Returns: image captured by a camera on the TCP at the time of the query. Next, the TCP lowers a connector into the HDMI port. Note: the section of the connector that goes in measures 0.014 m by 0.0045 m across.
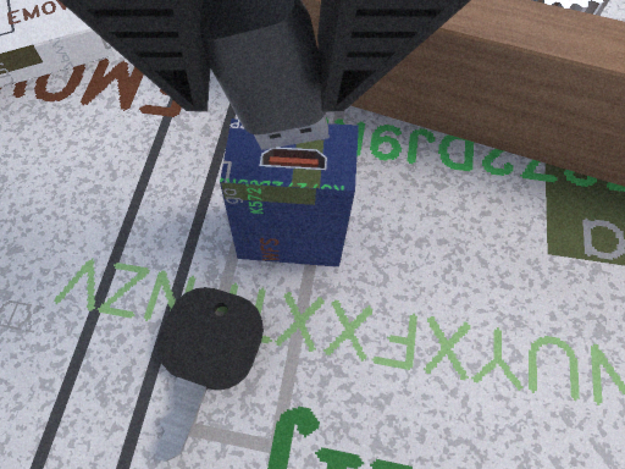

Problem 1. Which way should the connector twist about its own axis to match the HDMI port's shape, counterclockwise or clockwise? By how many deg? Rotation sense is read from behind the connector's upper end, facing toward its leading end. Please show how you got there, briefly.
Across its leading end, its midline runs from [261, 141] to [328, 128]
Matched to the HDMI port, that would run from [262, 137] to [328, 132]
So it's rolled about 7° counterclockwise
Answer: Clockwise, 7°
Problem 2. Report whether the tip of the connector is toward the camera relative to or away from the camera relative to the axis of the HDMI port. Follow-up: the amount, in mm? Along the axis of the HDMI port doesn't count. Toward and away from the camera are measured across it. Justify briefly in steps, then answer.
Leading end at [294, 135], HDMI port at [293, 158]
Gap along the axis ≈ 10.4 mm
Pushed straight in, it lands at [294, 167]
Its miss has a component of 9.4 px toward the camera
Scale that way ≈ 3.55 px/mm
Offset = 9.4 / 3.55 = 2.6 mm
Answer: Toward, 2.6 mm
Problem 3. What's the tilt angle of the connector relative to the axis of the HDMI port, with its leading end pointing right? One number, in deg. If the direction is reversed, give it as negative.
12
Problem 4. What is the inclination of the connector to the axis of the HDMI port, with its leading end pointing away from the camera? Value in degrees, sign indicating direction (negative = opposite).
10
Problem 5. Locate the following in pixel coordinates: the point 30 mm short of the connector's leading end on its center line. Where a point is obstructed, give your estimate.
[251, 22]
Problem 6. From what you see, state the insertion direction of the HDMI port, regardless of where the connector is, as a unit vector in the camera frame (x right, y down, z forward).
[0.05, 0.39, 0.92]
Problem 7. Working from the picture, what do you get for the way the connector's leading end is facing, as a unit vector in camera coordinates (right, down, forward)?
[0.27, 0.23, 0.93]
